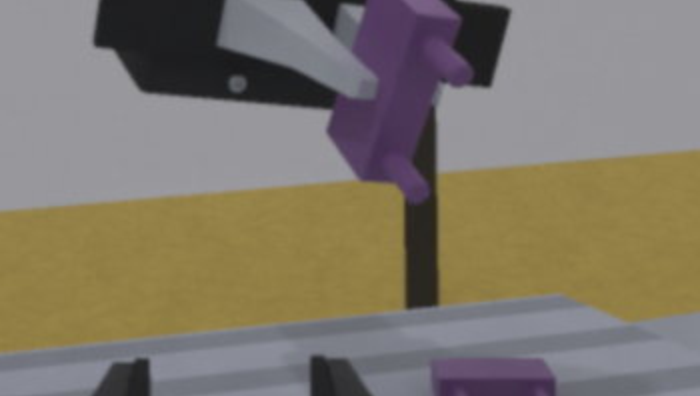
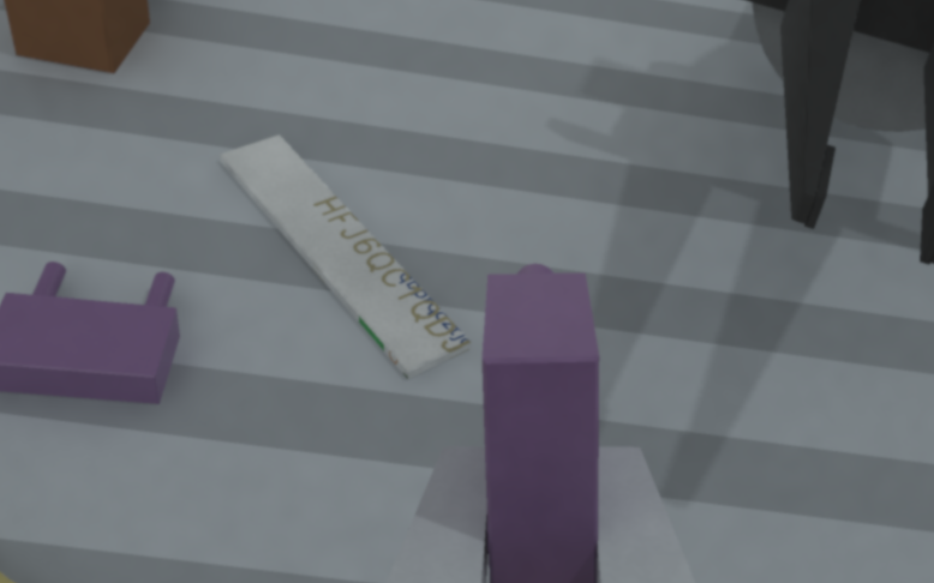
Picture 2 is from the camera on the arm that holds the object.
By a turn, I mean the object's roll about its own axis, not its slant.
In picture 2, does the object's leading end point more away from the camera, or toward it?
Away
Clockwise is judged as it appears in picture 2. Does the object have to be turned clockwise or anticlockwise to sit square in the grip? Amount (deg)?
1° clockwise
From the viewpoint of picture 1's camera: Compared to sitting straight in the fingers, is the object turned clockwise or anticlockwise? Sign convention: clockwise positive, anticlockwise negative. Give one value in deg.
1
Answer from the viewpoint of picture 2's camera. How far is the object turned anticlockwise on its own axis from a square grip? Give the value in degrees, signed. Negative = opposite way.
1
